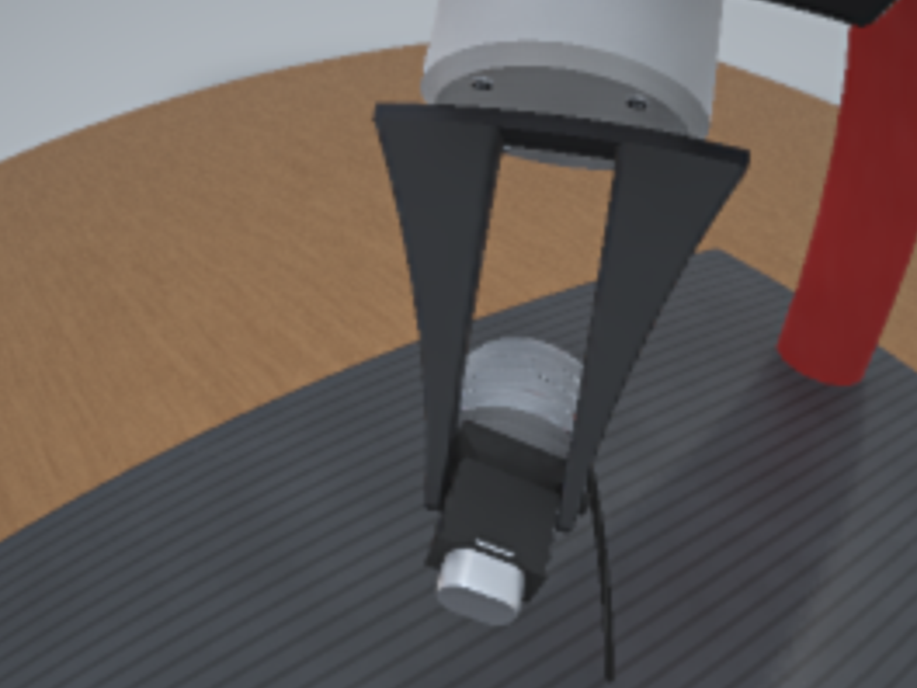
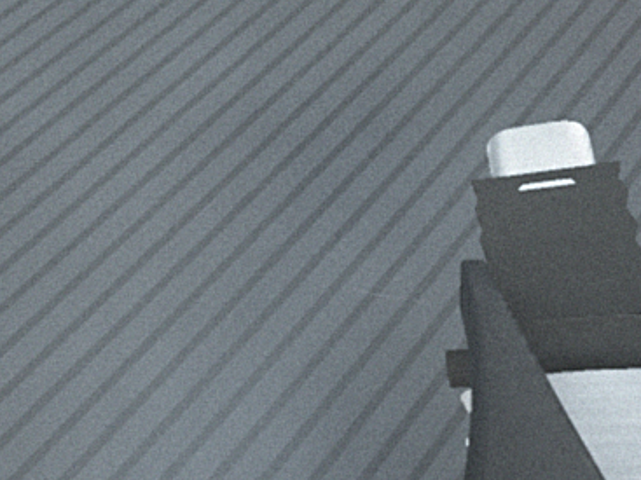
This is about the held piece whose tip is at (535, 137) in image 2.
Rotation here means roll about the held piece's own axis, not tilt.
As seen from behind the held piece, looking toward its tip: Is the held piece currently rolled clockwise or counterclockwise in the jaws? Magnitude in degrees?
counterclockwise, 18°

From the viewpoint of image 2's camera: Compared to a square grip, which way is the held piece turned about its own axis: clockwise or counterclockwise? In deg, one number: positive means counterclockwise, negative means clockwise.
+18

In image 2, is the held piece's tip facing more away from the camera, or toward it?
away
